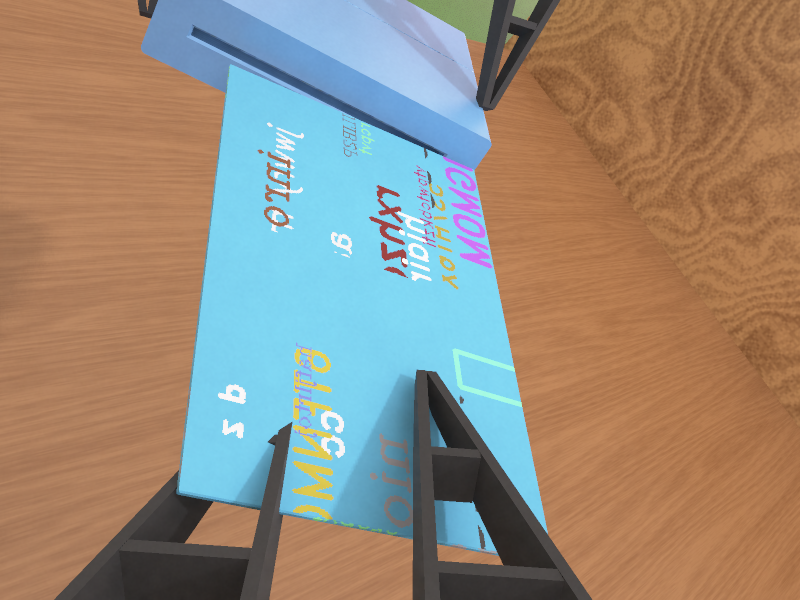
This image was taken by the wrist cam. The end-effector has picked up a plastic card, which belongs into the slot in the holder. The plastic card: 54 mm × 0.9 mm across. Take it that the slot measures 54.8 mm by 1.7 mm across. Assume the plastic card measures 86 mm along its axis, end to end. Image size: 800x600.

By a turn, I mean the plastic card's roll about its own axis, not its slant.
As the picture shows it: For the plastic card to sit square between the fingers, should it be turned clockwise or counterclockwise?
Counterclockwise
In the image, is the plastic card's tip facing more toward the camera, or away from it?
Away
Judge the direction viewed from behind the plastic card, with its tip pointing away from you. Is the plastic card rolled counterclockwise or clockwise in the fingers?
Clockwise
